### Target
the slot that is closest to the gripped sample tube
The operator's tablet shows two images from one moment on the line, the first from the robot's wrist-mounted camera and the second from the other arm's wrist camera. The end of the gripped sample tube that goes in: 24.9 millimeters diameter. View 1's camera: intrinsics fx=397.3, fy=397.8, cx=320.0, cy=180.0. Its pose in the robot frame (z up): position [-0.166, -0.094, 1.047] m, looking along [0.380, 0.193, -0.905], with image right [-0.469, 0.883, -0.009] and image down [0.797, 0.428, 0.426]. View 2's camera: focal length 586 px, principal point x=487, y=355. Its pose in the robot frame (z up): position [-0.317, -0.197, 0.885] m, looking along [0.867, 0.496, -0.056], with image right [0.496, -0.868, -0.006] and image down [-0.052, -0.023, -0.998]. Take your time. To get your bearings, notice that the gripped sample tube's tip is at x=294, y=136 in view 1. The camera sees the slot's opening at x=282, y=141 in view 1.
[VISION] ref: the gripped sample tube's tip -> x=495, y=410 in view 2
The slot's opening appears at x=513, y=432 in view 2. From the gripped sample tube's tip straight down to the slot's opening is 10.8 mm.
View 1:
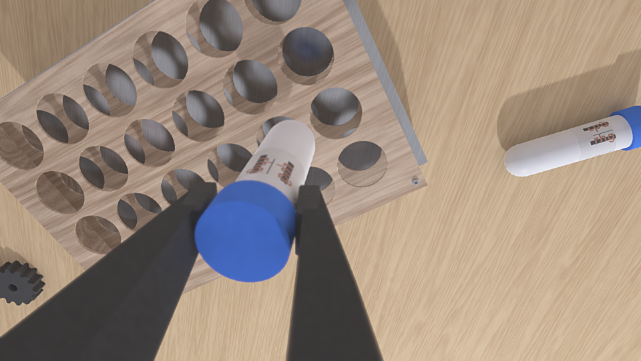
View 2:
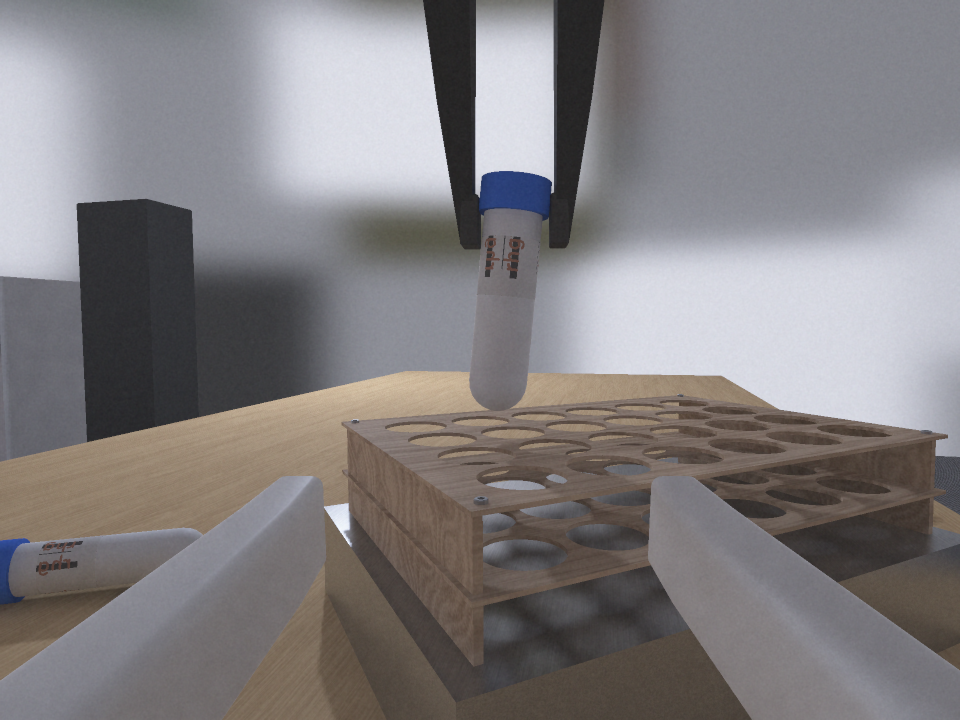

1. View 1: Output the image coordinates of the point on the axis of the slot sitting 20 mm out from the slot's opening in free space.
x=278, y=154
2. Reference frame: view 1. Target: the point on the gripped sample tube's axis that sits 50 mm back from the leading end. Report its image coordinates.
x=274, y=177
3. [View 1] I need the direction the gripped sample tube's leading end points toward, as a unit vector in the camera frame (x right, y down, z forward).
[0.11, -0.43, 0.89]
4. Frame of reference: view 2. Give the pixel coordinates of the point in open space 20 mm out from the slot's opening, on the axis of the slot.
x=513, y=387
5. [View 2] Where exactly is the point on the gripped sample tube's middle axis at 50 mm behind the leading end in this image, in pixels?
x=506, y=294
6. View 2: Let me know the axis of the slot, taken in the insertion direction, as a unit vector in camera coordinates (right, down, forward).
[0.01, 1.00, 0.06]
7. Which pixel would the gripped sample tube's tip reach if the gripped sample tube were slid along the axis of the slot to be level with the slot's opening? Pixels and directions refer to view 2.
x=495, y=434
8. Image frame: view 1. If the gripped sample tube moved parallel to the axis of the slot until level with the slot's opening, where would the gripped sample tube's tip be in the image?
x=295, y=130
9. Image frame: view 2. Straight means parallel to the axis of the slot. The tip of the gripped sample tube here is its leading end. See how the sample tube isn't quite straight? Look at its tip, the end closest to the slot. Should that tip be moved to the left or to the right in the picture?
Right
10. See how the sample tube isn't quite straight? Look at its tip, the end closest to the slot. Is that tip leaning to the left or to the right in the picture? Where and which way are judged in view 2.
Left
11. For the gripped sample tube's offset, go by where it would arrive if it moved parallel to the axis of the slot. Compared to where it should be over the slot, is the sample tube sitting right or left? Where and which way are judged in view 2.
left
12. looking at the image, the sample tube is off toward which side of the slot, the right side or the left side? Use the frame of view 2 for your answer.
the left side
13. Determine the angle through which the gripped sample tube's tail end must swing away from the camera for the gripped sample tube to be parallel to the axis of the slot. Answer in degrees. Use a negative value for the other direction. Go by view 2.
-1
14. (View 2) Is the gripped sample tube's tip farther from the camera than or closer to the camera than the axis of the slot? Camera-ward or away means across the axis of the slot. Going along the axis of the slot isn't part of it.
Closer
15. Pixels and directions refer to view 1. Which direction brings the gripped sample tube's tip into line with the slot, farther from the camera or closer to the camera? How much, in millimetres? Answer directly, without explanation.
Farther, 8.2 mm
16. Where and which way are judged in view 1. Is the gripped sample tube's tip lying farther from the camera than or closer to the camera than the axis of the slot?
Closer
